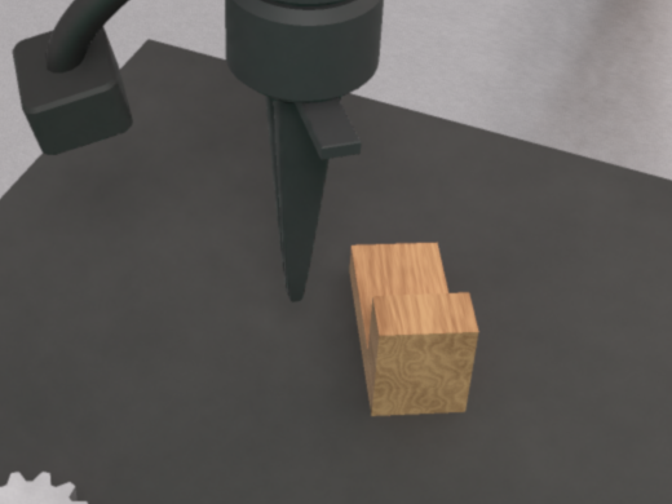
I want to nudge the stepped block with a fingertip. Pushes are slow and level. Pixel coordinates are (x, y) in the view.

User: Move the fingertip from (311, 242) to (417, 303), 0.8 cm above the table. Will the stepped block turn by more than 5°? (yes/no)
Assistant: yes
